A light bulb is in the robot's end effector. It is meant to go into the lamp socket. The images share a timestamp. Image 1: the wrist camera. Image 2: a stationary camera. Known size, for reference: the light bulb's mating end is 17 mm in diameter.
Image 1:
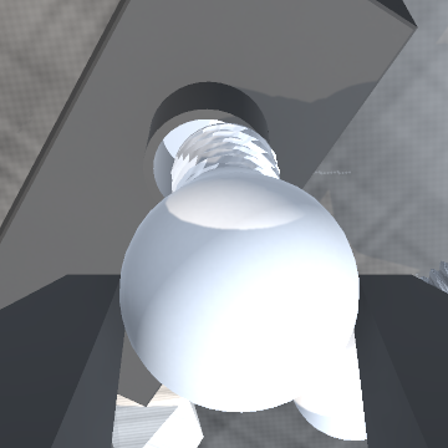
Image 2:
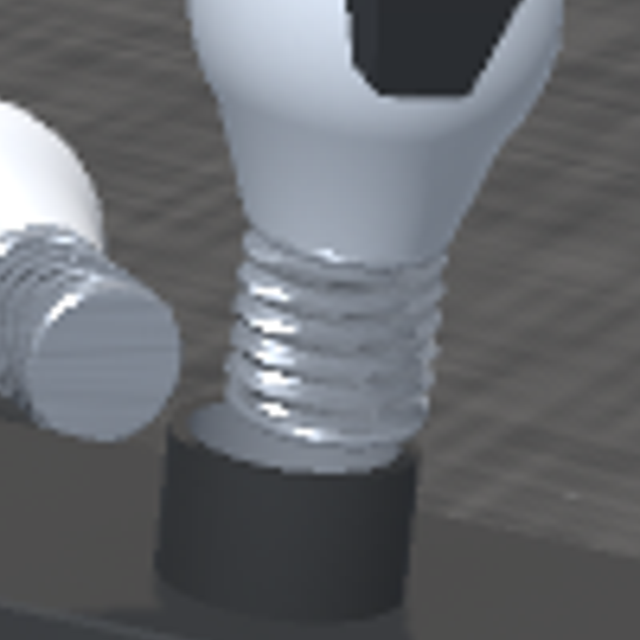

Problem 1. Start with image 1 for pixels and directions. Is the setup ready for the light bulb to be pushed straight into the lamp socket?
Not yet. Tilt the light bulb's rear end 4° left, pivoting on its leading end. Shift the light bulb 3 mm left and 2 mm to the far side. Then push it straight in.
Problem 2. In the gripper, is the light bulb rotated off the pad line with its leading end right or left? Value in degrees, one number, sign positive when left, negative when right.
4
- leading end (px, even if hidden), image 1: [224, 170]
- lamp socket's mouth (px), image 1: [207, 169]
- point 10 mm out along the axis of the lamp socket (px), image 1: [205, 197]
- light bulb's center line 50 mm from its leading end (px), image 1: [247, 360]
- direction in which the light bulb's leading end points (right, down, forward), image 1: [-0.07, -0.54, 0.84]
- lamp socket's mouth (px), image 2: [294, 435]
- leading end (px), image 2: [324, 411]
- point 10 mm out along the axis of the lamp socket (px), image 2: [306, 319]
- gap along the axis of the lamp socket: 3 mm
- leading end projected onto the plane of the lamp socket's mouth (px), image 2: [320, 448]
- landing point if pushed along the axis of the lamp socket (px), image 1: [224, 161]
